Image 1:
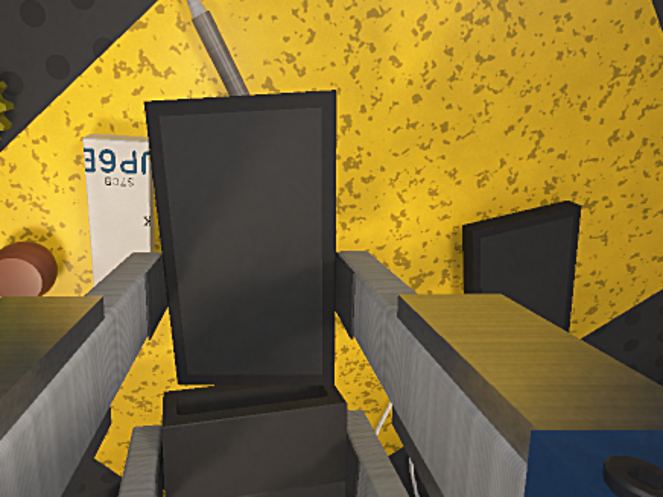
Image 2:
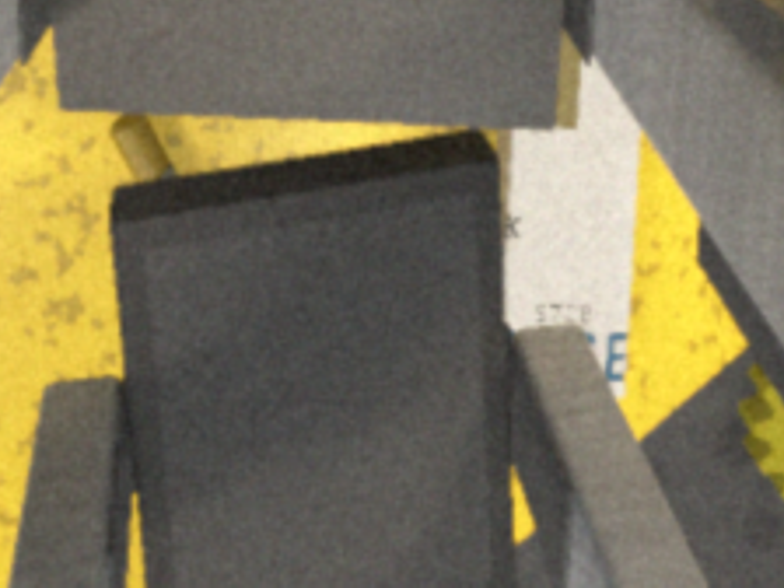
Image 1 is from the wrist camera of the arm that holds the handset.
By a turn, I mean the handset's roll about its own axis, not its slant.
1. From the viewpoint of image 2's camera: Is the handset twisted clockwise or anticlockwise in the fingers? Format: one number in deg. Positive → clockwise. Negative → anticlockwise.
-3

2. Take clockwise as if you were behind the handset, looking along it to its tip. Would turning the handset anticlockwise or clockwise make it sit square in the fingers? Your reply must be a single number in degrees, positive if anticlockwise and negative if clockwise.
3

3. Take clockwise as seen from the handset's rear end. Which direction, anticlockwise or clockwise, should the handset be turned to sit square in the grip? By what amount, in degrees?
Anticlockwise, 3°

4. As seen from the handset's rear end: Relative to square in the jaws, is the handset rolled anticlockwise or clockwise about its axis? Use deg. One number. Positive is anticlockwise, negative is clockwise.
-3
